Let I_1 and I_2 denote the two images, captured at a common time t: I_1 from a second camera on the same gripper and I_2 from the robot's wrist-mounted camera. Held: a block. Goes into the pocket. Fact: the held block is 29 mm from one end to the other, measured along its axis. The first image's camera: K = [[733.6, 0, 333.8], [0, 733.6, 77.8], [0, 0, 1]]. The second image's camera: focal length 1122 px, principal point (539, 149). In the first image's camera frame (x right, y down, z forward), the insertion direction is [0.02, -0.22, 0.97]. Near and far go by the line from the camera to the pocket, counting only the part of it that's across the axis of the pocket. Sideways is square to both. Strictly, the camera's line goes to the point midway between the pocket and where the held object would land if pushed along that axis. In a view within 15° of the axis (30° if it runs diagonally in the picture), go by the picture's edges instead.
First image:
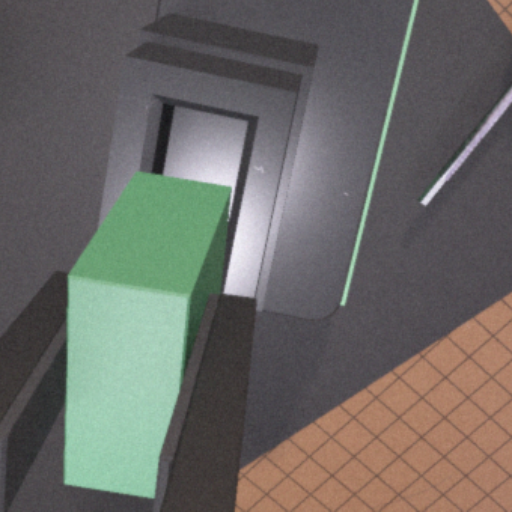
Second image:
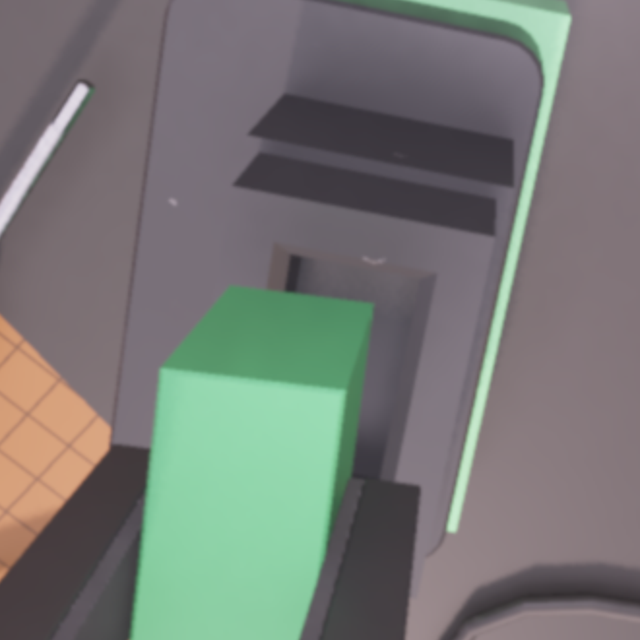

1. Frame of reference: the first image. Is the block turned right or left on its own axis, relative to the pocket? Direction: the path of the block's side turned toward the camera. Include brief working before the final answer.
Across its leading end, its midline runs from (131, 263) to (222, 277)
Matched to the pocket, that would run from (131, 261) to (221, 280)
So it's rolled about 3° left
Answer: left
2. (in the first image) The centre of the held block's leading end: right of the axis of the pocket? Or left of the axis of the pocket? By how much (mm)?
right, 3.8 mm
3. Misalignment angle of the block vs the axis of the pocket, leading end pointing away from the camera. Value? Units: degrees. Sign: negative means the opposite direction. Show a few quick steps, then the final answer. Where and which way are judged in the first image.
Leading end at (176, 270)
20 mm back along its center line: (141, 352)
If it were straight, that would be at (145, 336)
The difference has a component of 16.6 px away from the camera
At about 6.07 px/mm, that's 16.6 / 6.07 = 2.7 mm
Its back end leans asin(2.7 / 20) = 8° that way, so its leading end points towards the camera
Answer: -8
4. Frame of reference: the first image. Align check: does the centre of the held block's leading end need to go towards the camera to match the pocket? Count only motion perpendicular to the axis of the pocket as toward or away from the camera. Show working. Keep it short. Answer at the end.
The first image: leading end at (176, 270), pocket at (187, 205)
The second image: leading end at (283, 450), pocket at (329, 404)
Let g be the gap along the axis, d the offset away from the first image's camera, and s the offset to the right in the first image
s ≈ 3.8 mm
In the first image it looks 10.5 mm out along the axis: 0.43 g + 0.9 d - 0.03 s = 10.5
In the second image it looks 6.2 mm out along the axis: 0.49 g - 0.86 d - 0.13 s = 6.2
Solving: g = 18.7 mm, d = 2.9 mm
Answer: yes
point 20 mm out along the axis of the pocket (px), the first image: (161, 251)
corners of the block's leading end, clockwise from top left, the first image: (136, 170), (232, 185), (212, 361), (126, 347)
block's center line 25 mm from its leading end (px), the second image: (237, 559)
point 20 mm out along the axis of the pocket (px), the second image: (301, 489)
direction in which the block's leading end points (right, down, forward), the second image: [-0.06, -0.13, 0.99]
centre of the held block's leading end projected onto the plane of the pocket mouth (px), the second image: (311, 374)
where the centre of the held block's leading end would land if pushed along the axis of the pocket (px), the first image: (198, 225)
